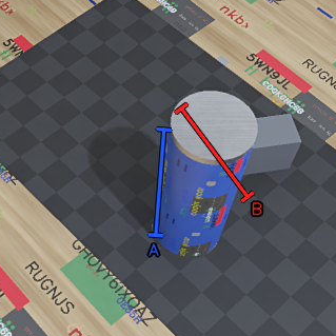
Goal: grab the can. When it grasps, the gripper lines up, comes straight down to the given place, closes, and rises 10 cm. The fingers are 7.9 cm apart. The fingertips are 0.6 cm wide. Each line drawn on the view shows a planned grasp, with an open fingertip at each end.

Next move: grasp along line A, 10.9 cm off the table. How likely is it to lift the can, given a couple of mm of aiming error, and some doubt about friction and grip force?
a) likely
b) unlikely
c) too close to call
b
